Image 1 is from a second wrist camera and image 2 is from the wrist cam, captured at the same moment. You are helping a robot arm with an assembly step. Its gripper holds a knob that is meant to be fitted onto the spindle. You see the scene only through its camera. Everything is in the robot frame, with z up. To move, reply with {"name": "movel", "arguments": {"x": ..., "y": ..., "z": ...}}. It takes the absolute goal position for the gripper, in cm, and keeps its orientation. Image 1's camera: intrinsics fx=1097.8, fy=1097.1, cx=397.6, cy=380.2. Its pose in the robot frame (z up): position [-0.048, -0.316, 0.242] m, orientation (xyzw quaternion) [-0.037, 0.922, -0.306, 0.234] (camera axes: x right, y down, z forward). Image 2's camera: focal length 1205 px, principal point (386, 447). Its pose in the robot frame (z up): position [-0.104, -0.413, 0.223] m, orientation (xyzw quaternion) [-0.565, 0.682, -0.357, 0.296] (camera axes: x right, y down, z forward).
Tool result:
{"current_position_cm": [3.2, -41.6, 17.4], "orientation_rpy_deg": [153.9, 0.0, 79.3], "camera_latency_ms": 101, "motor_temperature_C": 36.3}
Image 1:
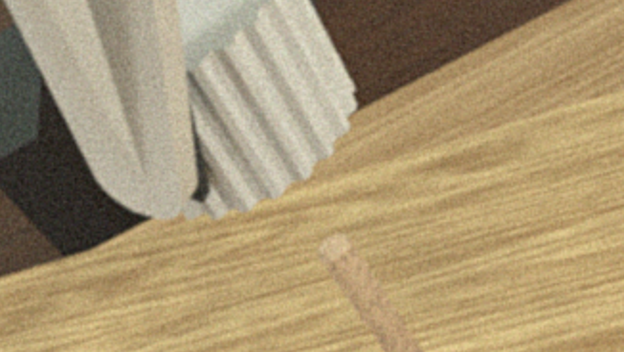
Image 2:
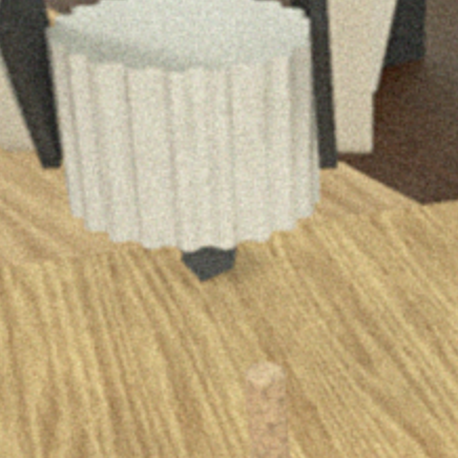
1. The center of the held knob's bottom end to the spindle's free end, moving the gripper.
{"name": "movel", "arguments": {"x": 3.7, "y": -42.3, "z": 14.6}}
